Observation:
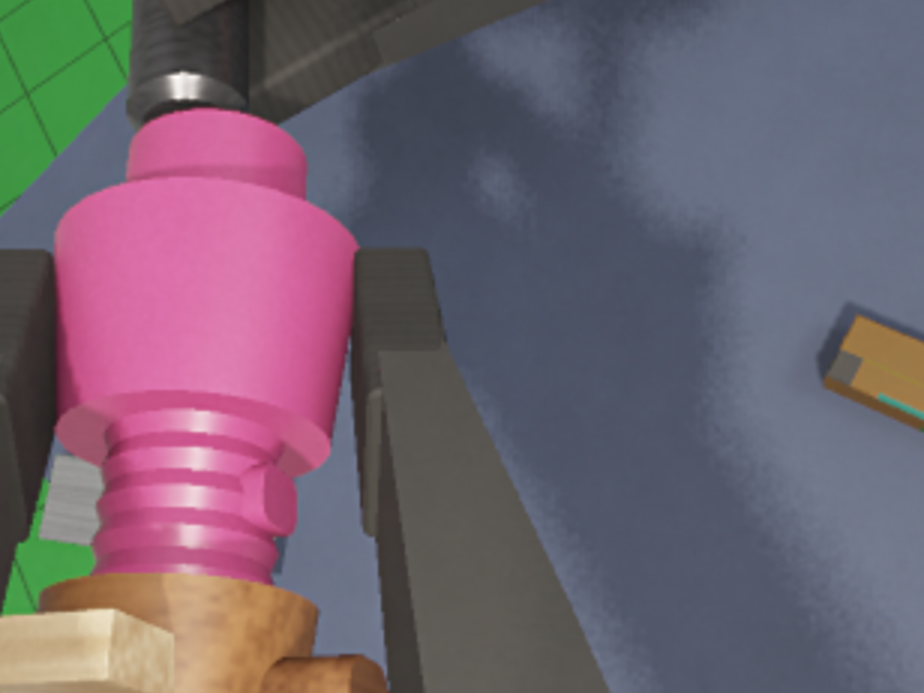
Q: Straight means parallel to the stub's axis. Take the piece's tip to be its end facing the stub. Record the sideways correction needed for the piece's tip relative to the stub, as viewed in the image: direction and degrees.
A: Left, 3°

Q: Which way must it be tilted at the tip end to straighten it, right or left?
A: left

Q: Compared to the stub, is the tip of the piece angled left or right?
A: Right.

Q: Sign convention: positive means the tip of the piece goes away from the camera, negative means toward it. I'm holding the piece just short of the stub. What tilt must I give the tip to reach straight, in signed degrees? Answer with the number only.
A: 3

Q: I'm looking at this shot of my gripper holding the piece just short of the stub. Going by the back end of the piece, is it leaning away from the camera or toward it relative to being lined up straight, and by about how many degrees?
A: Away from the camera, 3°

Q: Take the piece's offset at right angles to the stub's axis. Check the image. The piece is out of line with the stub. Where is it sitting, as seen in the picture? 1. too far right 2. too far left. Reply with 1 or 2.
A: 1

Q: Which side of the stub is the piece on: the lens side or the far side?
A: the far side
